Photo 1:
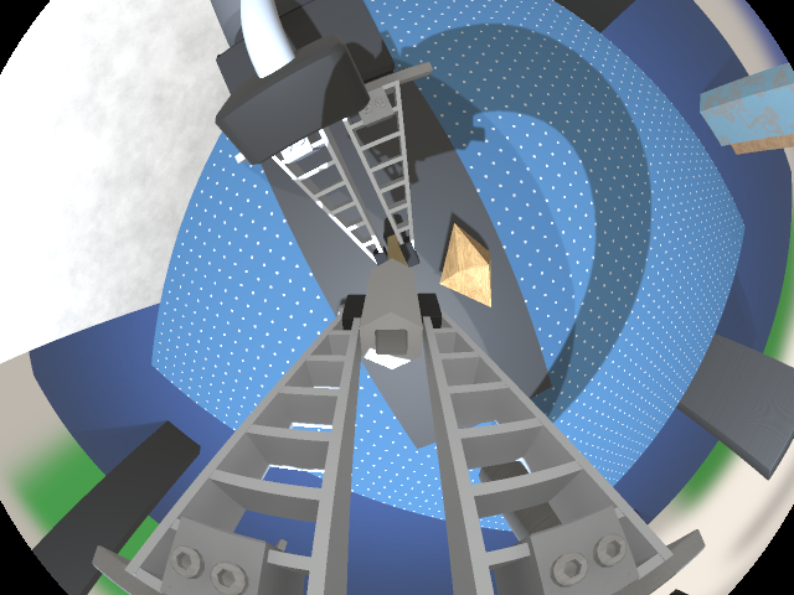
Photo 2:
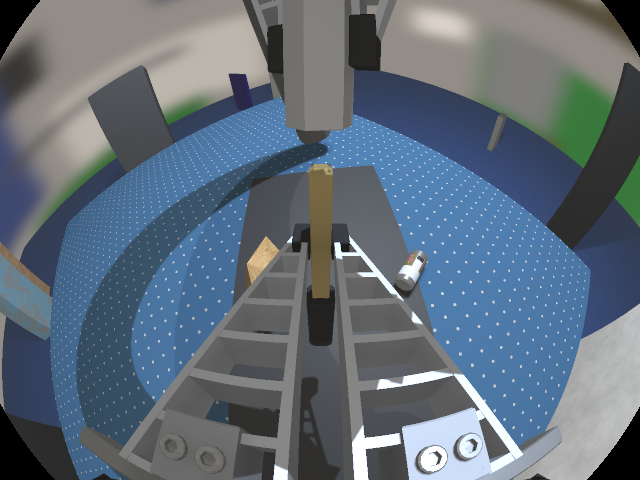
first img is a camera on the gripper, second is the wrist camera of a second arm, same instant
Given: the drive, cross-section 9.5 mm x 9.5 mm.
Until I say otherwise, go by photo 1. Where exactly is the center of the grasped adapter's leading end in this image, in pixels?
(392, 280)
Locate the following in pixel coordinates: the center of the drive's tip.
(398, 282)
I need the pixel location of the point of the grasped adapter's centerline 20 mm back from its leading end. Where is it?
(391, 300)
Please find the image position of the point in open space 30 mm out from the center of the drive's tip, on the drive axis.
(401, 313)
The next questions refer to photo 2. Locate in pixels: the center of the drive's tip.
(320, 166)
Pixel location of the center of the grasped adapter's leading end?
(319, 125)
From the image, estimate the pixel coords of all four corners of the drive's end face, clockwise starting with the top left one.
(311, 163), (330, 163), (331, 169), (310, 169)
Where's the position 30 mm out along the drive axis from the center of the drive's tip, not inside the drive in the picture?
(320, 89)
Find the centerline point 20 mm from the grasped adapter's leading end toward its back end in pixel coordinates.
(319, 66)
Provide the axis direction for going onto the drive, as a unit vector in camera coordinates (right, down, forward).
[0.00, 0.83, 0.55]
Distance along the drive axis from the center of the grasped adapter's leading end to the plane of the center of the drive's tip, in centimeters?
1.74 cm
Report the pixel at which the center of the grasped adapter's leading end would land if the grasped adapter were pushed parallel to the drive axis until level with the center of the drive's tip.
(319, 174)
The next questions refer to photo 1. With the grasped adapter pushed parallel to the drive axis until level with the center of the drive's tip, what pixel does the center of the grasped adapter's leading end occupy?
(391, 265)
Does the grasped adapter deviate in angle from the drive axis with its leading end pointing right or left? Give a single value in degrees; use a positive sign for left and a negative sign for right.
-1
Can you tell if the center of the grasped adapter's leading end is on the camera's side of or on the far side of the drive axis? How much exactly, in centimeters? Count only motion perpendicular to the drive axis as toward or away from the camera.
0.99 cm to the camera's side
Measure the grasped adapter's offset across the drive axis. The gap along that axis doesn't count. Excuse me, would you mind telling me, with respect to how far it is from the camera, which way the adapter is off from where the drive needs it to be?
Too near the camera
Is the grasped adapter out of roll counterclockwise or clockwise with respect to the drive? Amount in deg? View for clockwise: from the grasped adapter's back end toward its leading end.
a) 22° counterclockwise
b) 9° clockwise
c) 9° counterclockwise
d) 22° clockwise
d
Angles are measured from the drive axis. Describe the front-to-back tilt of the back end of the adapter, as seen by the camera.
Leaning toward the camera
